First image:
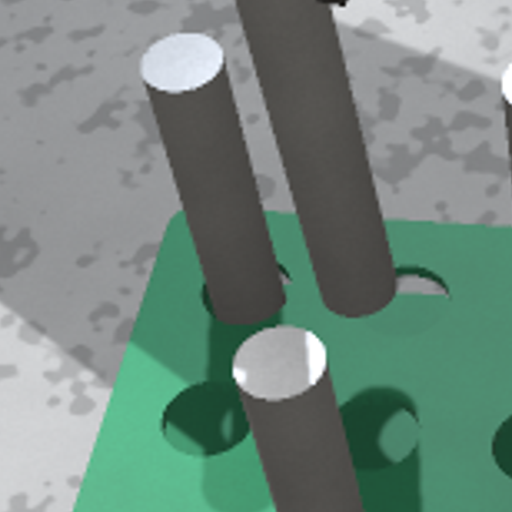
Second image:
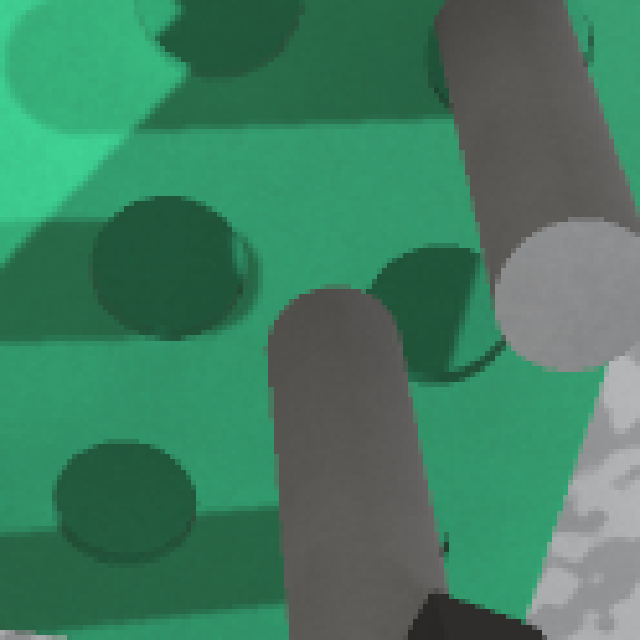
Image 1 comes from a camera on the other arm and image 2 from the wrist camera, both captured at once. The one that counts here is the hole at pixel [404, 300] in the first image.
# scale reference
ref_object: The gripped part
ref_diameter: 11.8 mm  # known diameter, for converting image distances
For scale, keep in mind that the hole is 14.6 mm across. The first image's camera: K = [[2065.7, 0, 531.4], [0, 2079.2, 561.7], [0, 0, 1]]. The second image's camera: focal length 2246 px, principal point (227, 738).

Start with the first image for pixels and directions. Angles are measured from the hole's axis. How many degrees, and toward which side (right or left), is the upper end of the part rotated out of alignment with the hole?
2° to the left
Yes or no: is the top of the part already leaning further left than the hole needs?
yes
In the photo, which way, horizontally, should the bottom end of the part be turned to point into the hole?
Left
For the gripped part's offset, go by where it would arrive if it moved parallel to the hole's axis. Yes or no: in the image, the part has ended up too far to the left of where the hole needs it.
Yes
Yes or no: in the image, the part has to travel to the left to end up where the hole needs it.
No
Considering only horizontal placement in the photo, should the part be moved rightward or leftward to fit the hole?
It should be moved rightward.
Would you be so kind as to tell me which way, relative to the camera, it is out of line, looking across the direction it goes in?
Toward the camera
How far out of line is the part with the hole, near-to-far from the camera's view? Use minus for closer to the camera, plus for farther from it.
-9.7 mm
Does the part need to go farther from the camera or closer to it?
Farther from the camera, by 9.7 mm.
